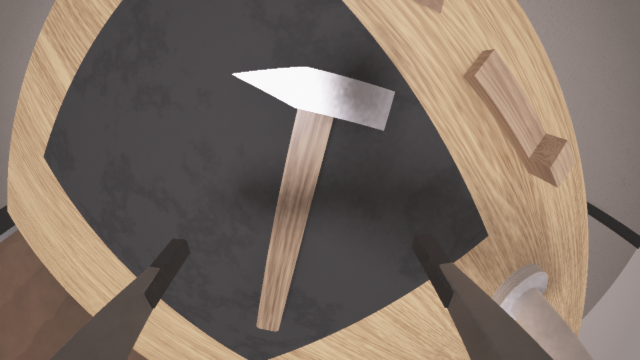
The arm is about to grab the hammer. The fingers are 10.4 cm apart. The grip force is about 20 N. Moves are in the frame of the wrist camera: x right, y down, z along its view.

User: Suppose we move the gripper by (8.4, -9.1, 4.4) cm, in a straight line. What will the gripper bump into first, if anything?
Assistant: The hammer

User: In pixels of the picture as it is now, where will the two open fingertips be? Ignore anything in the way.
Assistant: (354, 85) and (488, 95)

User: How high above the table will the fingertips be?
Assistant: 0.8 cm

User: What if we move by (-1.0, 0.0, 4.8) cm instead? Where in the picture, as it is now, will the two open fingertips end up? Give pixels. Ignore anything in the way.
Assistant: (210, 227) and (370, 224)
